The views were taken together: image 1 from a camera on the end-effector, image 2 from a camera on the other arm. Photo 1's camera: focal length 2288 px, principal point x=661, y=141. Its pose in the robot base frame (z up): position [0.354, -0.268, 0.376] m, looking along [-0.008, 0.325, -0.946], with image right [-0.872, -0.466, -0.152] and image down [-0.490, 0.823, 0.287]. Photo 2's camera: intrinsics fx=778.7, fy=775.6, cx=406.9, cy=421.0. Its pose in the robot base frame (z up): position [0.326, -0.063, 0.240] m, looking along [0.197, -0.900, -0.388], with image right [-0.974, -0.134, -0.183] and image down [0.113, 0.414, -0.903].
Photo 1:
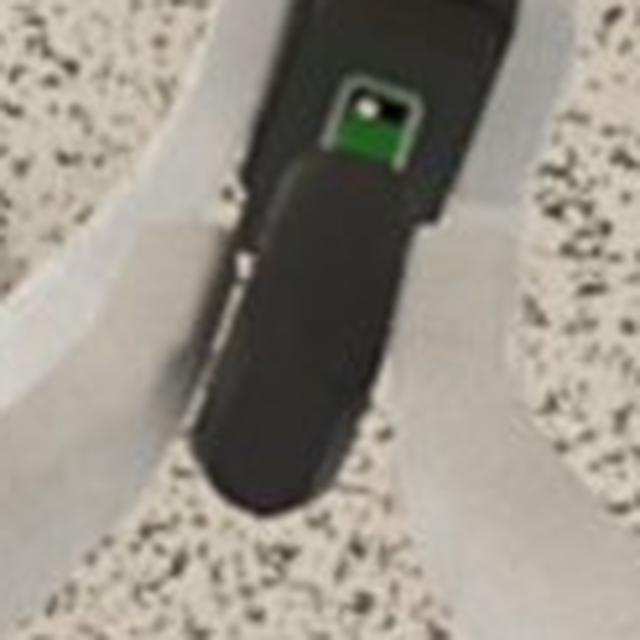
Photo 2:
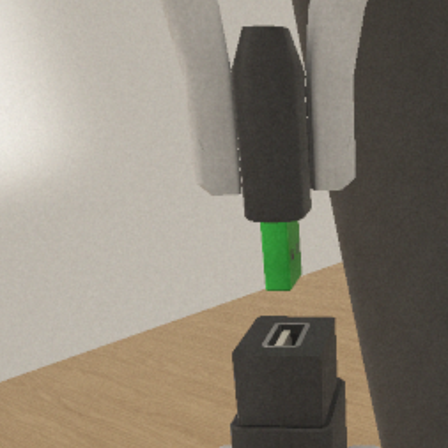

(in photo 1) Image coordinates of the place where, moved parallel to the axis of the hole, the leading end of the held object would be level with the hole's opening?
x=364, y=140

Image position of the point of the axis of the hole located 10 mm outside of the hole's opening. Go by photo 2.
x=283, y=280

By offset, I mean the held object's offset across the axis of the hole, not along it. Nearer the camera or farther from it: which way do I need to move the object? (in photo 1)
Farther from it.

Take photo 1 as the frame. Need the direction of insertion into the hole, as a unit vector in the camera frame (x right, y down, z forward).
[-0.01, -0.37, 0.93]

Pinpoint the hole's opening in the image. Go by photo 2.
x=286, y=334

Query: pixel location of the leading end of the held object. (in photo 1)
x=351, y=185

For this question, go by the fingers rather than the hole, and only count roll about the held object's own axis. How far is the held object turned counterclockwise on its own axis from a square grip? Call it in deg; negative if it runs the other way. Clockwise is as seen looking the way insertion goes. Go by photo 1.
-21

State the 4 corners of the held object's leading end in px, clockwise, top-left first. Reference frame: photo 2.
x=278, y=275, x=302, y=275, x=291, y=291, x=265, y=291

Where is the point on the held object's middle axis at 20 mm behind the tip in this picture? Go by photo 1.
x=317, y=295

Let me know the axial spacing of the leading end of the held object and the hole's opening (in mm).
9

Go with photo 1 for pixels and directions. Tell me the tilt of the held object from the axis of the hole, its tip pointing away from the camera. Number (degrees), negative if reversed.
0

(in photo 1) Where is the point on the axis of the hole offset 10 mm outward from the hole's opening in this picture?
x=344, y=211

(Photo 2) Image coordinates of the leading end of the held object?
x=284, y=283

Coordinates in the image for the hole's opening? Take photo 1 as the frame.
x=358, y=161

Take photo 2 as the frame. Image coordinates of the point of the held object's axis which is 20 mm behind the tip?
x=276, y=166

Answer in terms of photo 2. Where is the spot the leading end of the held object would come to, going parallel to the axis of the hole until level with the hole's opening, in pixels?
x=287, y=331
